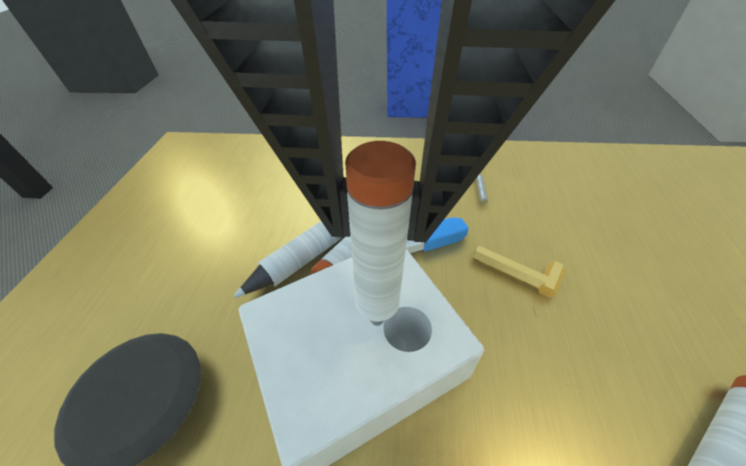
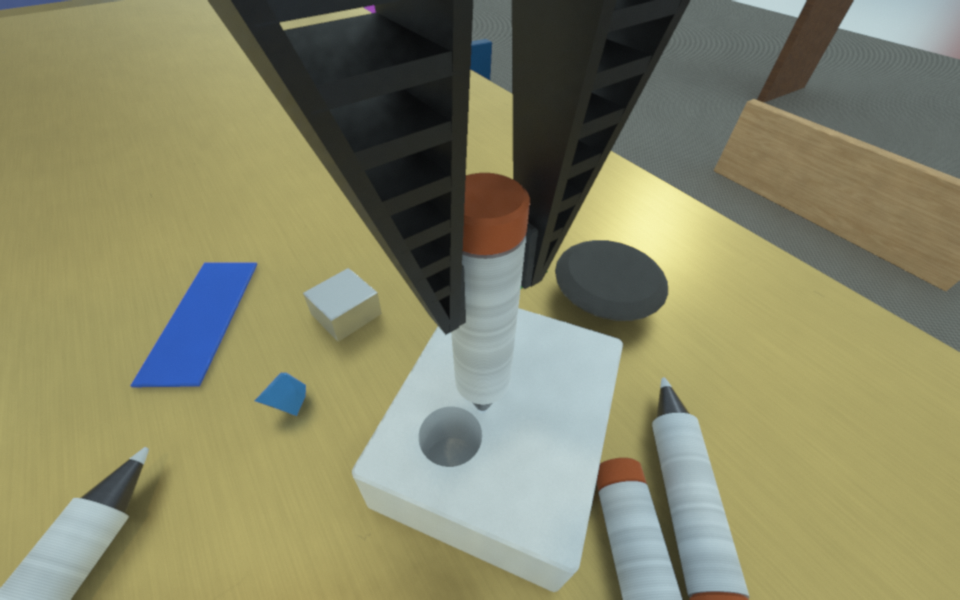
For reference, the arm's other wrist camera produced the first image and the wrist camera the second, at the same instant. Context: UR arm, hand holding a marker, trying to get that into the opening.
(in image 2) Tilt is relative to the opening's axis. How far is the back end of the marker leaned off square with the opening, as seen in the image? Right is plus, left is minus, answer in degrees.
-2.0°
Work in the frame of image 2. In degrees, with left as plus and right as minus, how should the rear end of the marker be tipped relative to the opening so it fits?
-2.0°
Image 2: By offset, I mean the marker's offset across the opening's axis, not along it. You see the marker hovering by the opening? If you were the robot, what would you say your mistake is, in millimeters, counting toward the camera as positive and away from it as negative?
-8 mm
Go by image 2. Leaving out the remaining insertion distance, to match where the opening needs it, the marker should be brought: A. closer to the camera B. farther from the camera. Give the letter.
A
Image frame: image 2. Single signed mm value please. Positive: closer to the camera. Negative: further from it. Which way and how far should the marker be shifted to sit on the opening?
8
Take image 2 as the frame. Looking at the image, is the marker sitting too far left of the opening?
No
